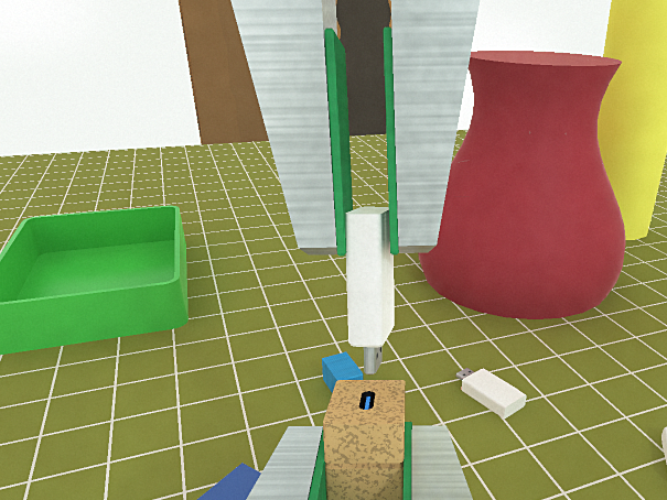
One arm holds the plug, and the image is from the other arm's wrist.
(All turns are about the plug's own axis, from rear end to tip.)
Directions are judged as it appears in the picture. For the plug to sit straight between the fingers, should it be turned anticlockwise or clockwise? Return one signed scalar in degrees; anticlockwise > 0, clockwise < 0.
8

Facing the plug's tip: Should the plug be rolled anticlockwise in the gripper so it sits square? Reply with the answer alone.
no
